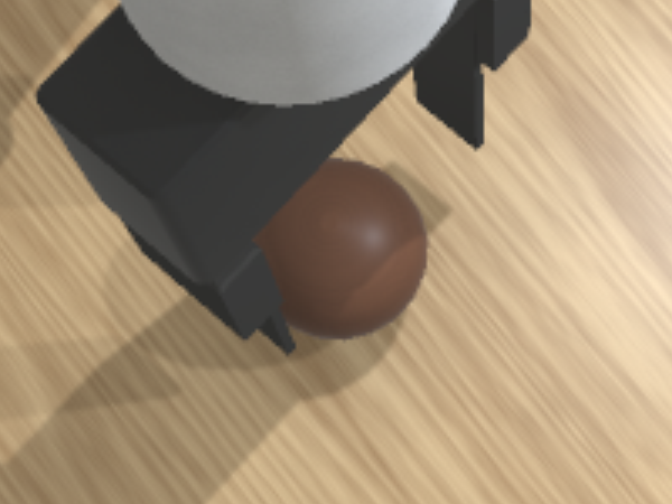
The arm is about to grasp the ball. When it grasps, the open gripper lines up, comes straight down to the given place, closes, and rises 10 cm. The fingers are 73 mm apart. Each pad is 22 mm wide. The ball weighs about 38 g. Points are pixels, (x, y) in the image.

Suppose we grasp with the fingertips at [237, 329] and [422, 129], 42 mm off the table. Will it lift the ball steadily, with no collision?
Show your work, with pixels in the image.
Way in: clear.
The fingers overlap it by 8 mm from their tips.
They meet a corner or a slope.
That's too steep for friction to hold.
Answer: No.
